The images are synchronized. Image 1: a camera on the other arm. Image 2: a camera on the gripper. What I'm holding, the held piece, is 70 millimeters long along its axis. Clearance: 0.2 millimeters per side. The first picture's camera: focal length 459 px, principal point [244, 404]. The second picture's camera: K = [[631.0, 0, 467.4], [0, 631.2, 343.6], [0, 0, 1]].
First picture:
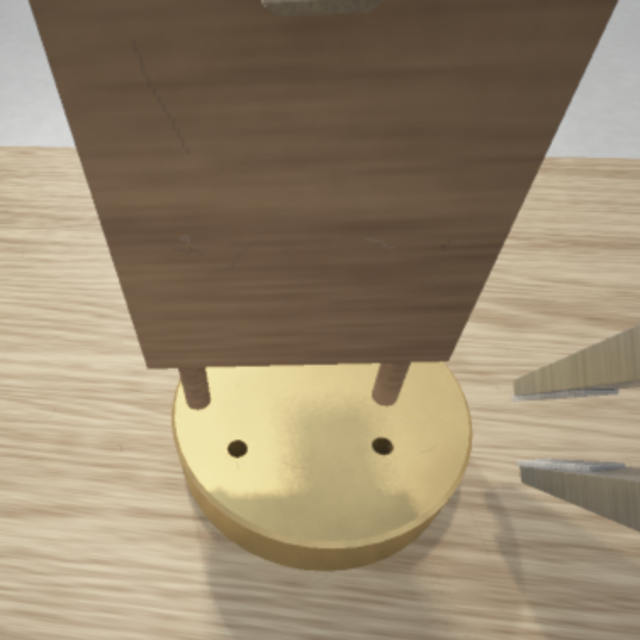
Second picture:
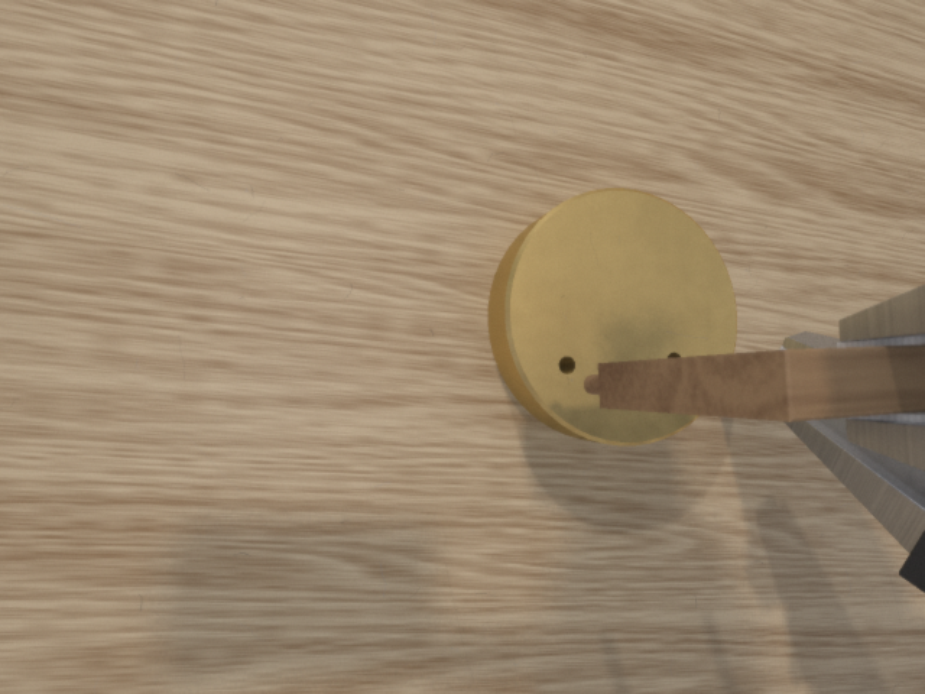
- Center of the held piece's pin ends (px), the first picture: [290, 400]
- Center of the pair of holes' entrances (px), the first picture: [309, 447]
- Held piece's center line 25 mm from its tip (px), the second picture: [720, 380]
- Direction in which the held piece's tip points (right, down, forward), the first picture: [0.04, 0.59, 0.80]
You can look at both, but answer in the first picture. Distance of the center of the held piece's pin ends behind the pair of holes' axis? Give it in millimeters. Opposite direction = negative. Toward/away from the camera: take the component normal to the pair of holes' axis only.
-6.2
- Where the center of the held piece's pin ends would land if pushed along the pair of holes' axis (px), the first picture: [286, 467]
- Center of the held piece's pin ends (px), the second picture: [655, 381]
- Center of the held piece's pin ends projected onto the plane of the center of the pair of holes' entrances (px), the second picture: [605, 382]
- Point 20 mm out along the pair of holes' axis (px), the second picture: [660, 360]
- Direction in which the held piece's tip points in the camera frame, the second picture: [-0.27, 0.06, 0.96]
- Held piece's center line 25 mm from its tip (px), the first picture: [297, 298]
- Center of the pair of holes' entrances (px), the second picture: [622, 362]
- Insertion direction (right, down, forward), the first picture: [0.04, 0.59, 0.80]
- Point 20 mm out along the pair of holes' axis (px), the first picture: [316, 398]
